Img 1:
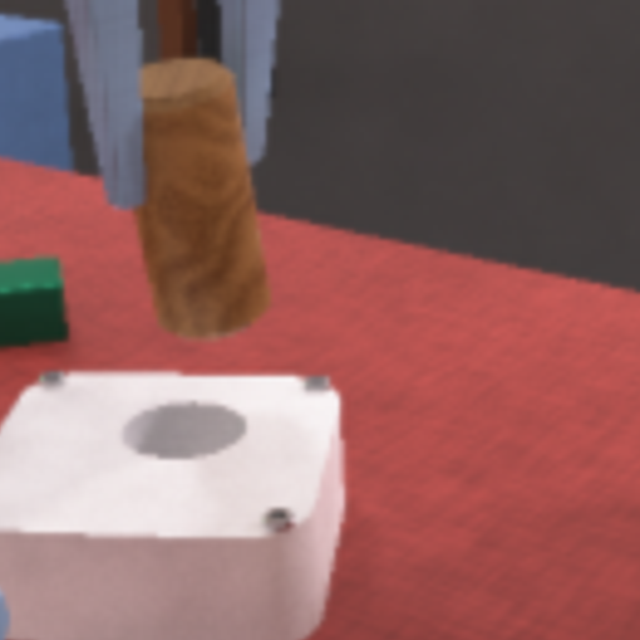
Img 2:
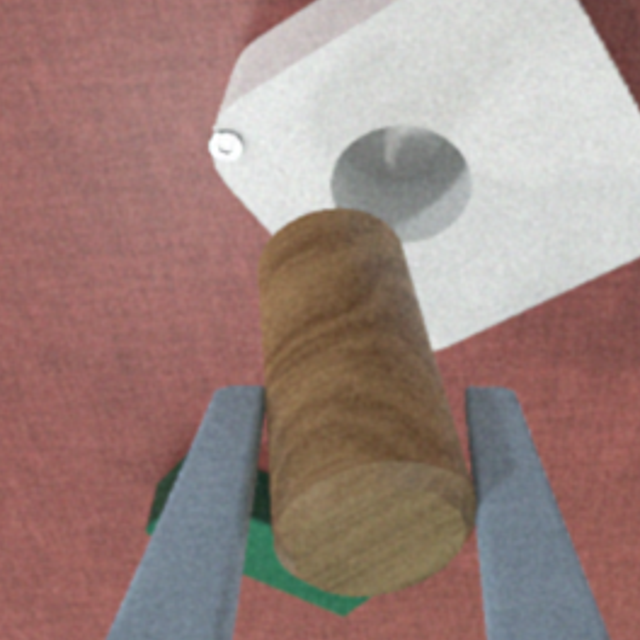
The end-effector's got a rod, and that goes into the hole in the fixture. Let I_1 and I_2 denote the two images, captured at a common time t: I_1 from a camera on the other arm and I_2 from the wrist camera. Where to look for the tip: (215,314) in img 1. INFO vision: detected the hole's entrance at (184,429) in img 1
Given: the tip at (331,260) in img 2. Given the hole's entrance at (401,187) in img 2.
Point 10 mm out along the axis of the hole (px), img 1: (179,384)
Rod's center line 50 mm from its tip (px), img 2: (379,538)
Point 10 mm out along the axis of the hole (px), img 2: (402,219)
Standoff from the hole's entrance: 20.8 mm
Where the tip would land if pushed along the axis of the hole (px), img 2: (337,188)
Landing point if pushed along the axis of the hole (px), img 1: (222,408)
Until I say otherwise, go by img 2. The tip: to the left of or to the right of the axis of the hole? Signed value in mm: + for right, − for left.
-11.5
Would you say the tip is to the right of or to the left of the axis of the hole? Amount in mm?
Left, 11.5 mm
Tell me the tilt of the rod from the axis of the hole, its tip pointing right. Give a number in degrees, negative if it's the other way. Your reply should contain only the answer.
-9.1
